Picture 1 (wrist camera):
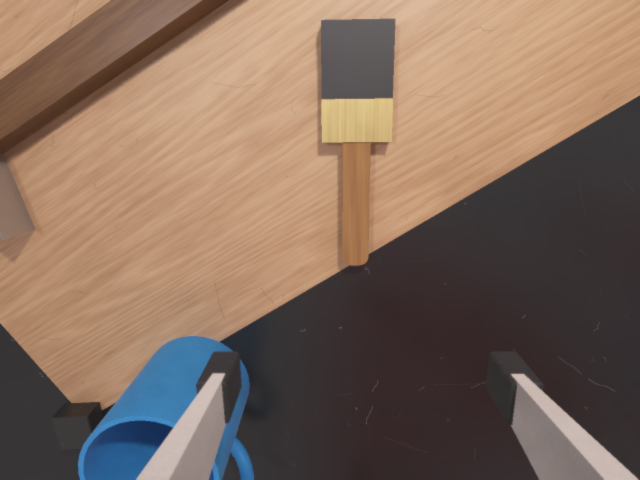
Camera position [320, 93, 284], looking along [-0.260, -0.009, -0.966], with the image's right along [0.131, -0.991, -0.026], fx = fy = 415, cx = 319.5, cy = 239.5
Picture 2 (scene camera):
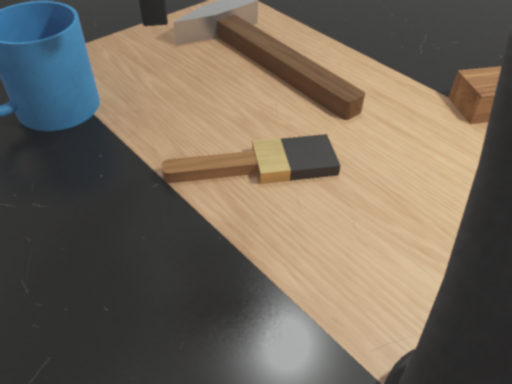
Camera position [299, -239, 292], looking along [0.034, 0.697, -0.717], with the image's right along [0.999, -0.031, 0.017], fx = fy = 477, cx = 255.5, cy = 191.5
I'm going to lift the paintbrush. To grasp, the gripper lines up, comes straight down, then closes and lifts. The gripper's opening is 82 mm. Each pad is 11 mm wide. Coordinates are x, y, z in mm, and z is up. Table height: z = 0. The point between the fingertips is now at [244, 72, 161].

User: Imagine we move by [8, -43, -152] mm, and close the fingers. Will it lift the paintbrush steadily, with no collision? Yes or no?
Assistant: No

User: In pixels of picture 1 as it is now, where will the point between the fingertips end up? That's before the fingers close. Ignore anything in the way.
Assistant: [409, 243]
